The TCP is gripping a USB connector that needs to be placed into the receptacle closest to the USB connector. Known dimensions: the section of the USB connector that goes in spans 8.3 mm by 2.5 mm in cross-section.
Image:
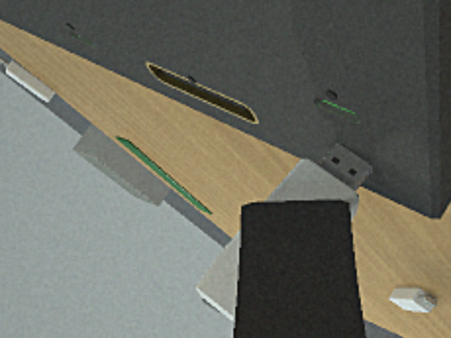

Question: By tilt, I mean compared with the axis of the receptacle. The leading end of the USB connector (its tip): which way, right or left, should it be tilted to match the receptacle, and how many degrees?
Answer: Left, 7.0°
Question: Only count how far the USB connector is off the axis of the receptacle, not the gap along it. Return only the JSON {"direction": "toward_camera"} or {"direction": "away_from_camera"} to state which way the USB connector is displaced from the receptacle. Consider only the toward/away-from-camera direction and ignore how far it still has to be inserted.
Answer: {"direction": "away_from_camera"}
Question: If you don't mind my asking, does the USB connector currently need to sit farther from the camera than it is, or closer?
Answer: closer
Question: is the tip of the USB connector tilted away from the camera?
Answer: yes
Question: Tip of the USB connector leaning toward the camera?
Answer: No
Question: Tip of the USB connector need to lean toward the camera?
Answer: Yes
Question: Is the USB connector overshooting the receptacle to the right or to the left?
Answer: right
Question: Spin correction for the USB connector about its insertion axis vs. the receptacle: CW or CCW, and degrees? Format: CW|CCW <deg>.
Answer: CCW 11.5
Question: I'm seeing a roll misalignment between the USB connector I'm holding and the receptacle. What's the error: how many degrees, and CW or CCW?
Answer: 11.5° CW
